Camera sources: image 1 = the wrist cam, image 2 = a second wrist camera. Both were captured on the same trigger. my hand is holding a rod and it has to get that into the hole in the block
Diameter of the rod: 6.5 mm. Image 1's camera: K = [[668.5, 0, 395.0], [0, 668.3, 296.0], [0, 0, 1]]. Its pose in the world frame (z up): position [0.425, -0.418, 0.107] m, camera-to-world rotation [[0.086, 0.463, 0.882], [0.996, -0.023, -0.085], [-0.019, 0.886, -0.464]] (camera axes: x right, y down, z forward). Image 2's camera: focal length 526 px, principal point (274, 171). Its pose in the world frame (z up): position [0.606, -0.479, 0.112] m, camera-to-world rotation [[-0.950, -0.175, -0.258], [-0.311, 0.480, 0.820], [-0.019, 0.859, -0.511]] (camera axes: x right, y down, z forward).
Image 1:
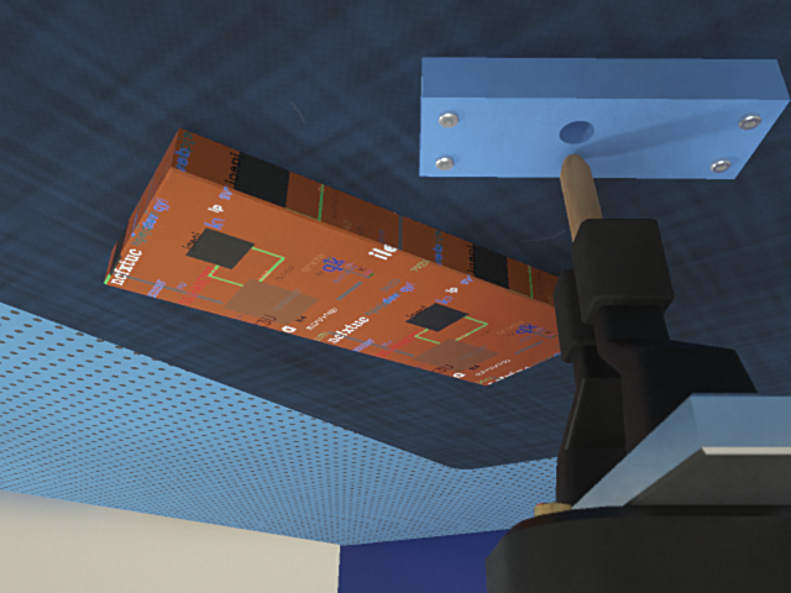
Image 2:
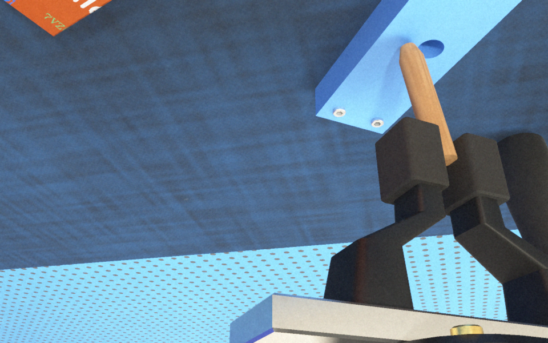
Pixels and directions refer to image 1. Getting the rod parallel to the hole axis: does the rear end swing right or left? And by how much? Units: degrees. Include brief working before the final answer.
Tip at (572, 161)
10 mm back along its center line: (579, 193)
If it were straight, that would be at (577, 199)
The difference has a component of 3.0 px right
At about 4.99 px/mm, that's 3.0 / 4.99 = 0.6 mm
Its rear end leans asin(0.6 / 10) = 3° that way, so its tip points left
So: left, 3°
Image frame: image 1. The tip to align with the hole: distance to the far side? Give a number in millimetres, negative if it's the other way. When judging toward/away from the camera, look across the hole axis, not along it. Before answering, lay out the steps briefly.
Image 1: tip at (572, 161), hole at (576, 132)
Image 2: tip at (407, 47), hole at (430, 49)
Let g be the gap along the axis, d the offset away from image 1's camera, and s the offset to the right in image 1
s ≈ -1.6 mm
In image 1 it looks 5.8 mm out along the axis: 0.76 g + 0.64 d = 5.8
In image 2 it looks -1.7 mm out along the axis: 0.74 g - 0.29 d + 0.6 s = -1.7
Solving: g = 1.7 mm, d = 7.0 mm
So: -7.0
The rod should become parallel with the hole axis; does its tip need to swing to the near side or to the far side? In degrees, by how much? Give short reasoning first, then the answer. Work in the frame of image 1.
If it were straight, the rod would be seen about 52° from end-on
It's seen about 43° from end-on
Its rear end leans 52 - 43 = 9° to the near side, so its tip points to the far side
So: near side, 9°
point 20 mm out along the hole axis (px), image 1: (587, 212)
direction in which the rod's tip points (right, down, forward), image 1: [0.01, -0.79, 0.61]
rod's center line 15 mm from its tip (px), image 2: (422, 94)
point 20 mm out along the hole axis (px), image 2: (441, 108)
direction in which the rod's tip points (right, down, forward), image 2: [-0.14, -0.89, 0.44]
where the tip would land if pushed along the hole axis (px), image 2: (407, 43)
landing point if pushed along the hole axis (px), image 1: (571, 155)
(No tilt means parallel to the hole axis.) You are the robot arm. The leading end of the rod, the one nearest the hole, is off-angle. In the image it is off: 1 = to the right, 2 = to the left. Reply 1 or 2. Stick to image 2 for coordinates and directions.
2
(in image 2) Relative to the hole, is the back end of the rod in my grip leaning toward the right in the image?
Yes
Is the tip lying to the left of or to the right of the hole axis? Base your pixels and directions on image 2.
left
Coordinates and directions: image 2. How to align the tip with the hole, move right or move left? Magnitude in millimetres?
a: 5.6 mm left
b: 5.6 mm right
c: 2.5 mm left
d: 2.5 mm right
b
